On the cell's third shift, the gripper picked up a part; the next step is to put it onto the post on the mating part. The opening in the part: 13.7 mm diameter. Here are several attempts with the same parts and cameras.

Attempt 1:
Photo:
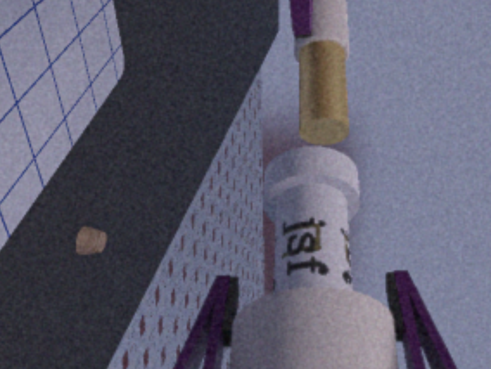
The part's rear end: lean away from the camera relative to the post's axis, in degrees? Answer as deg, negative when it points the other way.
-10

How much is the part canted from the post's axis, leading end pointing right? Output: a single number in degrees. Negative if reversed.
0

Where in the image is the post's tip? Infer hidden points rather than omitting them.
(324, 131)

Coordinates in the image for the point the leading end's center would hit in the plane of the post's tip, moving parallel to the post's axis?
(310, 132)

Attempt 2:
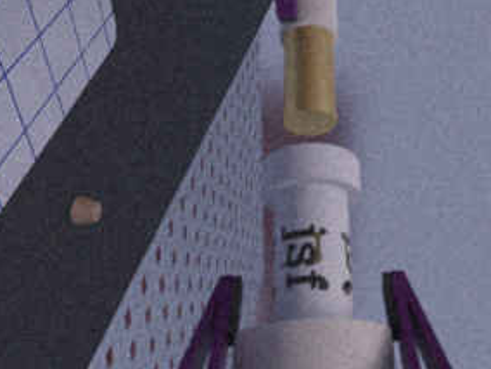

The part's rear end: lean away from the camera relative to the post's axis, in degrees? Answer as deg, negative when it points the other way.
0

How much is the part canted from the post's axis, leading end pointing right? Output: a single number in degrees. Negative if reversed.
0

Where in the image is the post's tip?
(309, 123)

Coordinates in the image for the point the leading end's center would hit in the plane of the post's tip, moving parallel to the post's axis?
(309, 123)

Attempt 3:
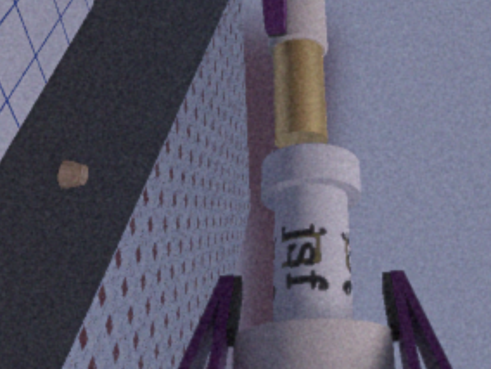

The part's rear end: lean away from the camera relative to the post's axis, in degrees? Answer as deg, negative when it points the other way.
-6

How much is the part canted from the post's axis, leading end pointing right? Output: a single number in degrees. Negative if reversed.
2

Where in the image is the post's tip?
(301, 141)

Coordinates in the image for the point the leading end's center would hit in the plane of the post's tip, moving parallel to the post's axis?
(309, 136)
